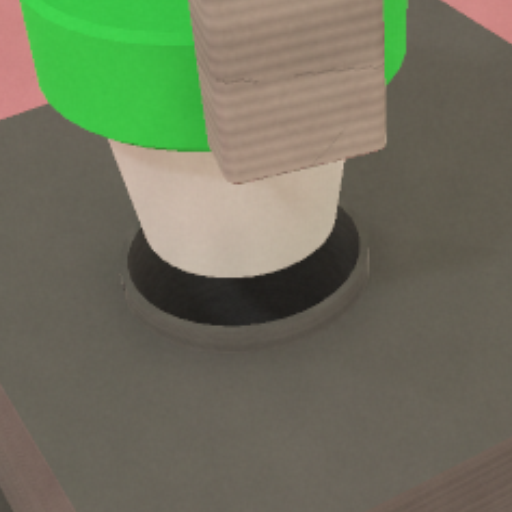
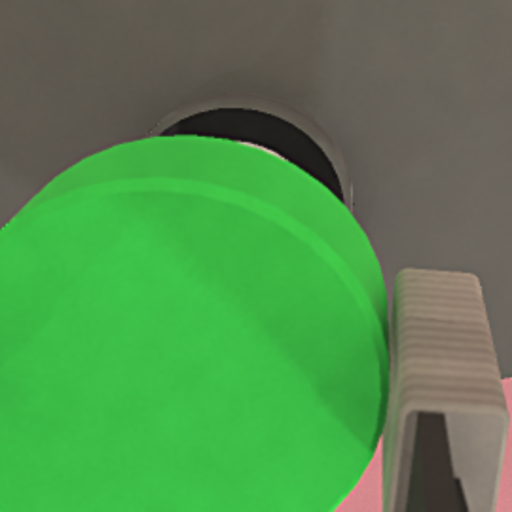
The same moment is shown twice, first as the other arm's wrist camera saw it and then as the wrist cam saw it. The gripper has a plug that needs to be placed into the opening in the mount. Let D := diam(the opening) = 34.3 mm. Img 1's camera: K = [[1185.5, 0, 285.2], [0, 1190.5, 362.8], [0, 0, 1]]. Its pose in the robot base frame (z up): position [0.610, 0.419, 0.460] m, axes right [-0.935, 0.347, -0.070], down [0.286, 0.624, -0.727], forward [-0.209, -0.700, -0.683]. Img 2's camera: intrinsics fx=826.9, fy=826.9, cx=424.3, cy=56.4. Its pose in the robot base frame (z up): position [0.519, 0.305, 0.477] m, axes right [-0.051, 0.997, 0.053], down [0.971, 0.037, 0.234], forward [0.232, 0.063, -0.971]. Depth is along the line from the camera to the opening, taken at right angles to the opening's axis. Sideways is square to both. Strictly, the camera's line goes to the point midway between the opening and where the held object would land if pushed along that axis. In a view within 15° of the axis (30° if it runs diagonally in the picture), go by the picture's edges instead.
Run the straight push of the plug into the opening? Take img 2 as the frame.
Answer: Yes. It's lined up and straight, so guide it straight in.
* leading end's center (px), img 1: (239, 216)
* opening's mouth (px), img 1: (243, 248)
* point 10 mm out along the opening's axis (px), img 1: (236, 192)
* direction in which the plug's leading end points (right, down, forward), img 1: [0.06, 0.73, 0.68]
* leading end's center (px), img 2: (230, 226)
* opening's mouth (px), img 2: (236, 210)
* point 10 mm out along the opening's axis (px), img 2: (225, 238)
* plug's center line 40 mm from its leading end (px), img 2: (165, 389)
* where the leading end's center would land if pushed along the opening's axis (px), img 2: (236, 210)
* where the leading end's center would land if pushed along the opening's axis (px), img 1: (243, 248)
